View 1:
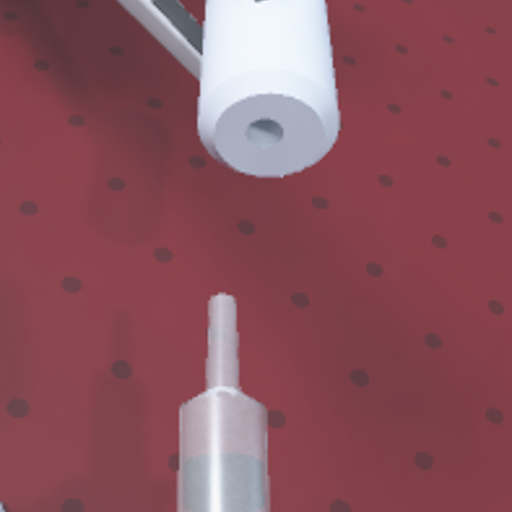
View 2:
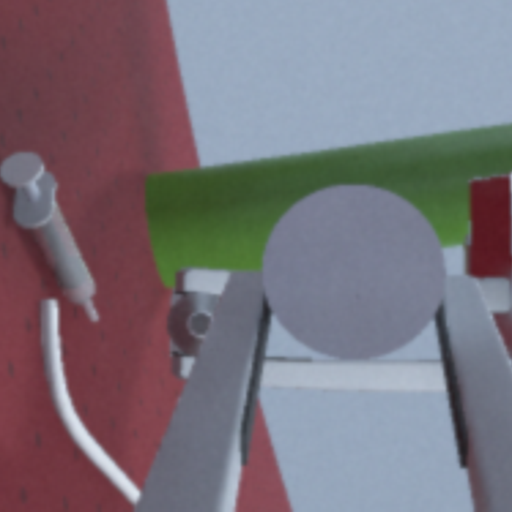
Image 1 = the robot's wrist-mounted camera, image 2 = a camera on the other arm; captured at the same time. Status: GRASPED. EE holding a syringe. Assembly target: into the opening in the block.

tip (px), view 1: (222, 300)
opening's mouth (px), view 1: (264, 133)
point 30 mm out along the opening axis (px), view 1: (268, 293)
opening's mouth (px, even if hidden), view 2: (356, 295)
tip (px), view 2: (202, 324)
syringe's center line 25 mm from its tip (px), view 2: (201, 324)
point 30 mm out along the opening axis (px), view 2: (355, 304)
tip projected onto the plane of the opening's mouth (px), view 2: (191, 322)
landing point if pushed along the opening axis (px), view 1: (223, 248)
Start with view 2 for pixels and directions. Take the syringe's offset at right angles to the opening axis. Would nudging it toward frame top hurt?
No
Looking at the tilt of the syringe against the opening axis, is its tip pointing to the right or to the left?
right
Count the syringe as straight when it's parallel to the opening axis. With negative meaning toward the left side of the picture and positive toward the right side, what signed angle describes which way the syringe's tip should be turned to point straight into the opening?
-9.0°
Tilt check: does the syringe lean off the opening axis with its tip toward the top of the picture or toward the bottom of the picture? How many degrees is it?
0.7° down
